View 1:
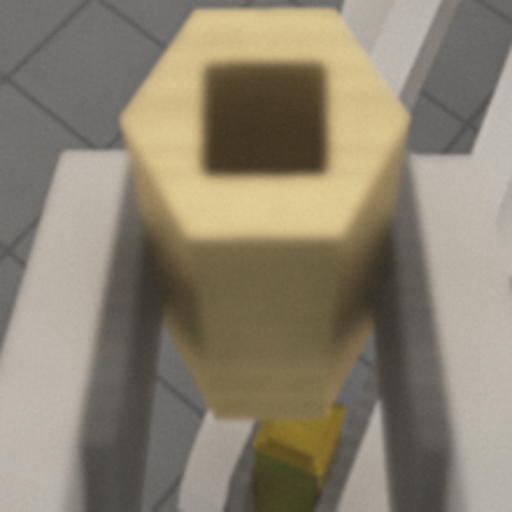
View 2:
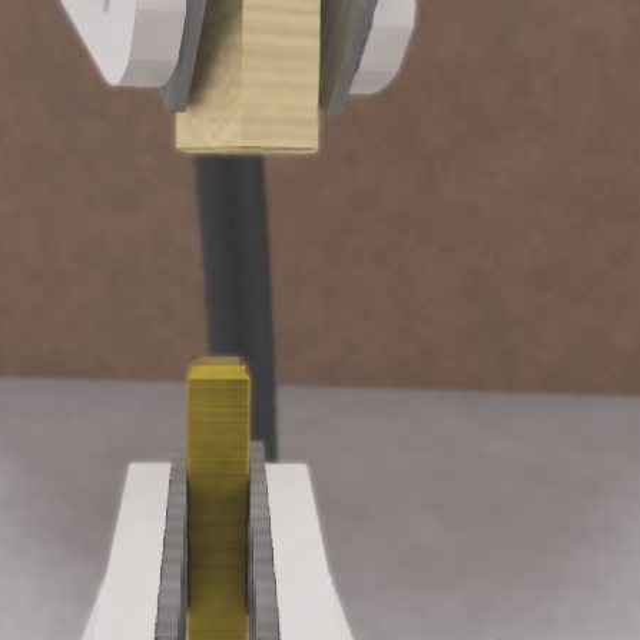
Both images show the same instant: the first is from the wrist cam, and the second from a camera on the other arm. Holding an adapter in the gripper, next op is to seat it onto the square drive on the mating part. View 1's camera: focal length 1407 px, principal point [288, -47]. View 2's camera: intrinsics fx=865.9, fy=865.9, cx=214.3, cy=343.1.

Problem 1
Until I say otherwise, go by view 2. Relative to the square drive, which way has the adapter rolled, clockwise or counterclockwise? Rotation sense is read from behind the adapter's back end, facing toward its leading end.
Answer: counterclockwise

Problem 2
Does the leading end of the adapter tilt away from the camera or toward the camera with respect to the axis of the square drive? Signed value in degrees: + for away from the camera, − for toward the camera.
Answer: -1

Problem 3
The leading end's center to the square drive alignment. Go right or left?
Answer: left

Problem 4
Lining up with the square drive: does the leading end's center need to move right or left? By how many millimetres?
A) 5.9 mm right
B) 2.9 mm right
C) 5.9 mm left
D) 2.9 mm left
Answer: D

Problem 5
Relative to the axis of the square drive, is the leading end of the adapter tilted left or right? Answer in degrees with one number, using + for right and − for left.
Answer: 0

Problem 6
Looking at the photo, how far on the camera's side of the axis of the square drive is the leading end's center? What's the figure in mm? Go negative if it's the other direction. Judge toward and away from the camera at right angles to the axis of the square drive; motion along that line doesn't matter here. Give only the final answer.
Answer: -0.2
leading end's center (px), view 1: [269, 329]
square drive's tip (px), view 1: [300, 423]
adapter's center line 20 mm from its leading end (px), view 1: [267, 225]
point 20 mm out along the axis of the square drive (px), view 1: [307, 346]
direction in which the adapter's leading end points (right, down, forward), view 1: [0.00, 0.54, 0.84]
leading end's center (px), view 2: [249, 152]
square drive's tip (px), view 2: [218, 361]
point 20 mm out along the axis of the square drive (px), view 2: [219, 160]
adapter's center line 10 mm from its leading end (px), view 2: [250, 44]
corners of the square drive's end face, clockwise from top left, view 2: [193, 355], [243, 355], [244, 367], [192, 366]
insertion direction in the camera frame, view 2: [0.00, 0.98, 0.21]
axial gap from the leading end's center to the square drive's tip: 20.8 mm
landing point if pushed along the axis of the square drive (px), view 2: [246, 360]
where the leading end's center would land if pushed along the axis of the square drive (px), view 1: [268, 411]

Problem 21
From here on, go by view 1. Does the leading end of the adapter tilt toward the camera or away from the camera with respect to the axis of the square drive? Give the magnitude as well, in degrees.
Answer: away, 1 degree
